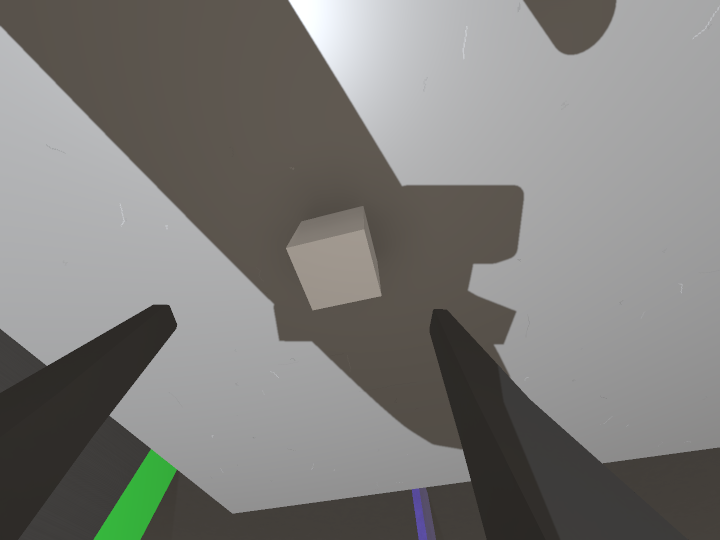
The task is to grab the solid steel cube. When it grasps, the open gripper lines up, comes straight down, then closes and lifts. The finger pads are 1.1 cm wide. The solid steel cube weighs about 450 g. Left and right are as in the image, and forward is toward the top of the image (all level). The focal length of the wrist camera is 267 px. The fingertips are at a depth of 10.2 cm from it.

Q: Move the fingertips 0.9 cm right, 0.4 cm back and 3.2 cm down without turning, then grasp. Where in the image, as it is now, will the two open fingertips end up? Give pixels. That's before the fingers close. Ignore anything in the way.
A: [233, 278] and [432, 282]

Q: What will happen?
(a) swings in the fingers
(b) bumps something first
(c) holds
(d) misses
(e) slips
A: d

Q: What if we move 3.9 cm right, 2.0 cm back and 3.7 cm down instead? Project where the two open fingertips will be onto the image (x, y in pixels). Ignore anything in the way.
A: [301, 300] and [483, 304]

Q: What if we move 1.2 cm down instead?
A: [190, 296] and [424, 300]

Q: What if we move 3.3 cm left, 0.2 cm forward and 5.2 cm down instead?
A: [171, 251] and [350, 254]

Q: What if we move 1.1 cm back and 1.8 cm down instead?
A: [205, 309] and [419, 313]

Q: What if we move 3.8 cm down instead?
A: [219, 266] and [413, 270]

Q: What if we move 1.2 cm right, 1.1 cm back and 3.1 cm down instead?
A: [242, 292] and [437, 295]

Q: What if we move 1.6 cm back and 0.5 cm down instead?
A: [193, 337] and [423, 340]

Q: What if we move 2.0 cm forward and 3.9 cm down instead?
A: [209, 227] and [417, 231]
